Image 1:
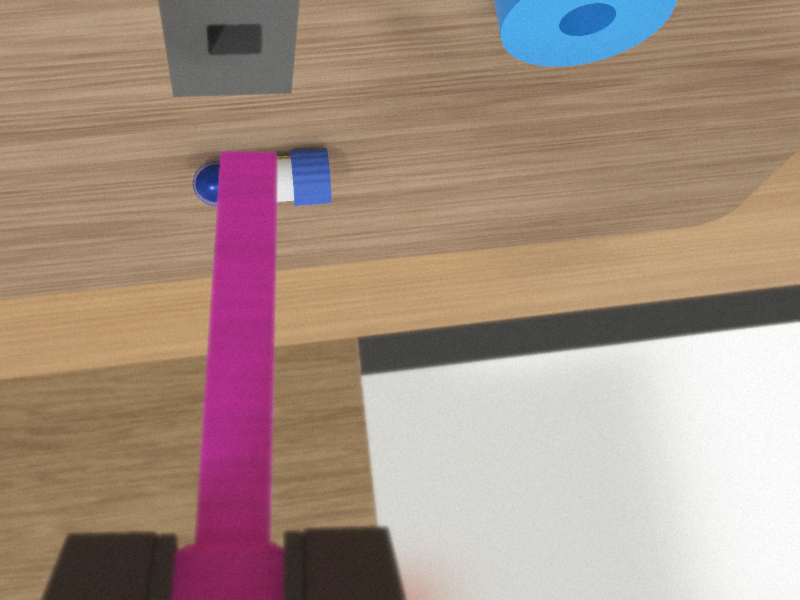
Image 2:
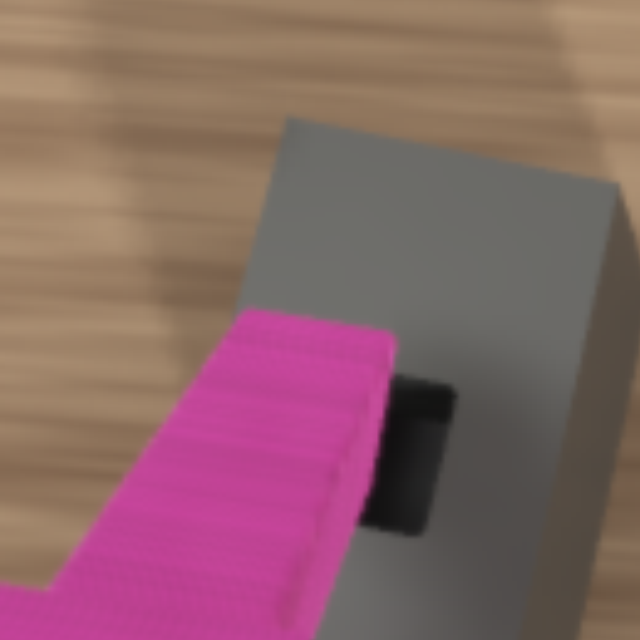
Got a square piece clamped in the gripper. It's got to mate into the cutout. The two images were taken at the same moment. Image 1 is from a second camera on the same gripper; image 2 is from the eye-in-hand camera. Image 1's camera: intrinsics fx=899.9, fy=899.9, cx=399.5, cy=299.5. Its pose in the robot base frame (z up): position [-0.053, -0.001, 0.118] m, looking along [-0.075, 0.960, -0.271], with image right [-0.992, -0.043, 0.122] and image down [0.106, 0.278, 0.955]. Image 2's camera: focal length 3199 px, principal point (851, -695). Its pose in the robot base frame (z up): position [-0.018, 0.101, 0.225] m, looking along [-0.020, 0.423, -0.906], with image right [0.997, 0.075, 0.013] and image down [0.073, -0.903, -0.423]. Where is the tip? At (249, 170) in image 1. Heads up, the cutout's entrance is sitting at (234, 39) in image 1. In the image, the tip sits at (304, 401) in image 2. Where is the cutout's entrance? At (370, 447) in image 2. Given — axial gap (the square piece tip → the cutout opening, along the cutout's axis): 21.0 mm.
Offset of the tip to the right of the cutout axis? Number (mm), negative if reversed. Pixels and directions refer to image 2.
-0.6
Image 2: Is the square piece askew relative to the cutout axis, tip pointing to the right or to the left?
Left
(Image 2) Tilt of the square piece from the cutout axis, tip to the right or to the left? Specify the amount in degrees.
3 degrees left
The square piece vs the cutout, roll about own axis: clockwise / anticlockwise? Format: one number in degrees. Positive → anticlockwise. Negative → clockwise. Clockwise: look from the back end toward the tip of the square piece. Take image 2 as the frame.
2
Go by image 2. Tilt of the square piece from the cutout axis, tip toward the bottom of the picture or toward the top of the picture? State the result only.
Up
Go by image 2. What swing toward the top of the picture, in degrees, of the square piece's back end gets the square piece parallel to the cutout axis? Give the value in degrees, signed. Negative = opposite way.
18
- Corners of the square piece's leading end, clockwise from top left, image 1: (220, 150), (277, 152), (277, 188), (223, 187)
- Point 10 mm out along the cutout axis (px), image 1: (239, 100)
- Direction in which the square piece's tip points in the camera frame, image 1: [-0.06, -0.83, 0.55]
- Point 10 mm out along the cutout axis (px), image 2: (346, 427)
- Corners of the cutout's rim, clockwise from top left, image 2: (318, 357), (459, 386), (423, 539), (279, 509)
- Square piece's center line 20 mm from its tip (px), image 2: (251, 502)
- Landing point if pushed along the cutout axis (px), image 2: (359, 445)
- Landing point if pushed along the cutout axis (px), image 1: (238, 39)
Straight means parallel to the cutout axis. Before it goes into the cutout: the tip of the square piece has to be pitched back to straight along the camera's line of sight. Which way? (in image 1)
Toward the lens
